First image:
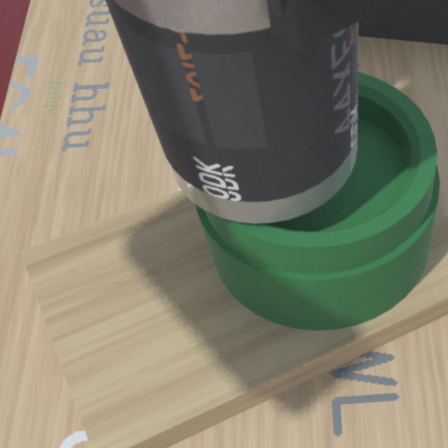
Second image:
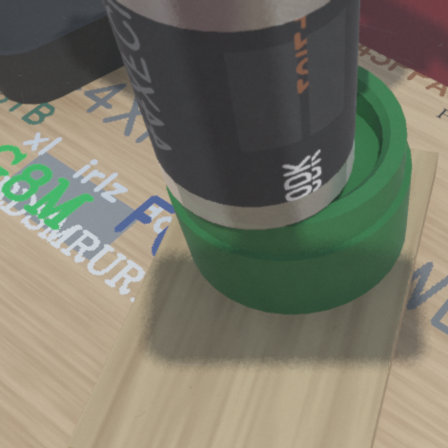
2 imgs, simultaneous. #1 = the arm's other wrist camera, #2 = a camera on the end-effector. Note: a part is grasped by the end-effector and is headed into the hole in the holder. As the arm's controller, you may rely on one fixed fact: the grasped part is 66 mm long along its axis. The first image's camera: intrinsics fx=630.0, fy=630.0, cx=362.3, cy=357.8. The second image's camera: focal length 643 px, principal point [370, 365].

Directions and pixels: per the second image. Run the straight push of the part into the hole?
Not yet. Tilt the part's tail end 2° further from the camera, pivoting on its bottom. Shift the part 8 mm to the right and 11 mm further from the camera. Then push it straight in.
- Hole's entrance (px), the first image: [315, 148]
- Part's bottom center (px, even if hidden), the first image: [264, 152]
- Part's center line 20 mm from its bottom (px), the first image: [253, 89]
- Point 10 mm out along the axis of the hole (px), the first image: [312, 118]
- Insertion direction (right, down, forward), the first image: [-0.01, 0.46, 0.89]
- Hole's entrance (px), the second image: [285, 130]
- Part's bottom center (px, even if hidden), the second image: [258, 157]
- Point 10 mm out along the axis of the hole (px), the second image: [280, 98]
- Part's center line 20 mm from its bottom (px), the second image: [249, 92]
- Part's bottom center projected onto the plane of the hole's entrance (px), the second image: [260, 164]
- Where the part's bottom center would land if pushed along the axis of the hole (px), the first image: [265, 158]
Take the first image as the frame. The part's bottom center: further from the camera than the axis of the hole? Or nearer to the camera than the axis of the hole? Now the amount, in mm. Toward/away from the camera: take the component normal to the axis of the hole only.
2 mm nearer
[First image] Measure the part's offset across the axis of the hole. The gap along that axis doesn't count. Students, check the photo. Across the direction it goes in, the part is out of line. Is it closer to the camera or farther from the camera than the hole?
Closer
